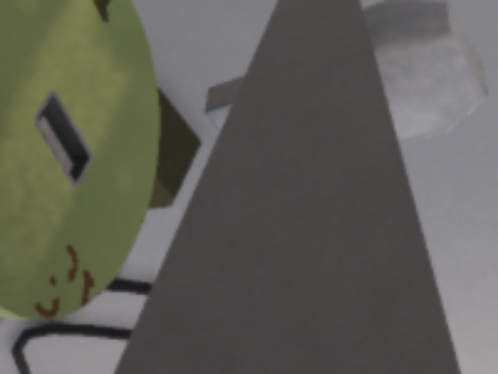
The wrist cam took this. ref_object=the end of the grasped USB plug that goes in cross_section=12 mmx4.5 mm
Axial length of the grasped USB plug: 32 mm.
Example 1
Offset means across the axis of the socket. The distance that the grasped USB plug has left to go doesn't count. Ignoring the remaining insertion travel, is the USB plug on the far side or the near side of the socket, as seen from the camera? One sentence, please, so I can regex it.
It is on the far side.
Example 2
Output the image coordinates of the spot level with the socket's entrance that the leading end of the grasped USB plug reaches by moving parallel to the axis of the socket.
x=78, y=127
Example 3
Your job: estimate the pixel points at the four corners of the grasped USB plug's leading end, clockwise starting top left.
x=207, y=87, x=253, y=148, x=250, y=173, x=203, y=112
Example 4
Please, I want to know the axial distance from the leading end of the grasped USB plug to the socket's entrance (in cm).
2.26 cm
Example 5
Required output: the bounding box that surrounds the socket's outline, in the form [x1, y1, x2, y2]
[36, 93, 90, 183]
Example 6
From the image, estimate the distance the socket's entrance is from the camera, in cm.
15.1 cm
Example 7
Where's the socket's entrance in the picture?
x=64, y=139
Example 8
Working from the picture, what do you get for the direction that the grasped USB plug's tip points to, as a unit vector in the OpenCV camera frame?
[-0.90, 0.31, 0.32]
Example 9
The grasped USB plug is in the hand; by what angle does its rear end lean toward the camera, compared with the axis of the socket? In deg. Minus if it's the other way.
-0.9
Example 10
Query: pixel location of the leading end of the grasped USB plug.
x=229, y=130
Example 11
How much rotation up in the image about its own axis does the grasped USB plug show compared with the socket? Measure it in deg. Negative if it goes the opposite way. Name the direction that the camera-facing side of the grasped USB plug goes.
-1.4
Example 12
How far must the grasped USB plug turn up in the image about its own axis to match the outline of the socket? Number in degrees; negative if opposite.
+1.4
